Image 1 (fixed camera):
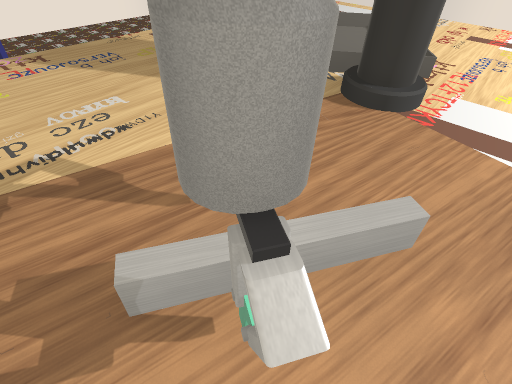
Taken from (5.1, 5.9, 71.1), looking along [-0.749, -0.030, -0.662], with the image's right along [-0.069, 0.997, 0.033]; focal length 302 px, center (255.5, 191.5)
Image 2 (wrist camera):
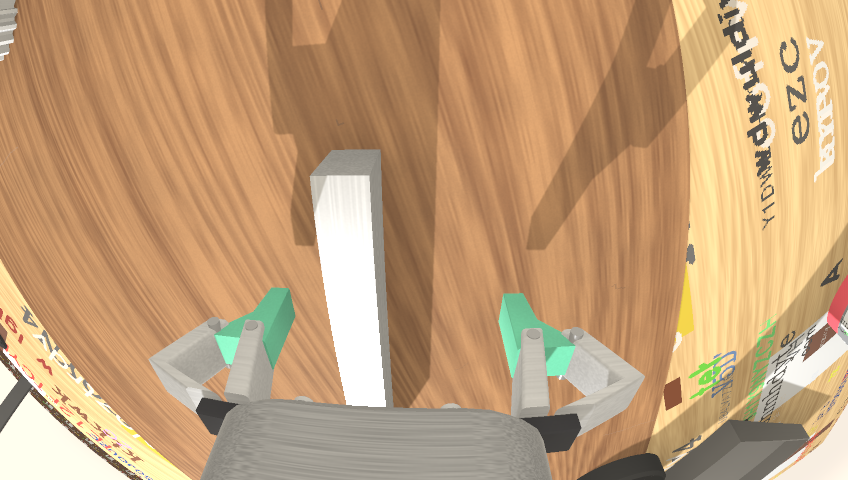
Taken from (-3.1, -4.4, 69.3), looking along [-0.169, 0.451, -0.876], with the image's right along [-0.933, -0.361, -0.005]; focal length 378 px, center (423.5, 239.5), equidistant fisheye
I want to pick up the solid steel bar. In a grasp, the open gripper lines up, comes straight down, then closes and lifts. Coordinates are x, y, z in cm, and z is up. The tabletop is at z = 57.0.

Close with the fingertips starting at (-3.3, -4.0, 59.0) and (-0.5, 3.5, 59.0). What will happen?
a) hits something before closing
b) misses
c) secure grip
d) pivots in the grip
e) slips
e
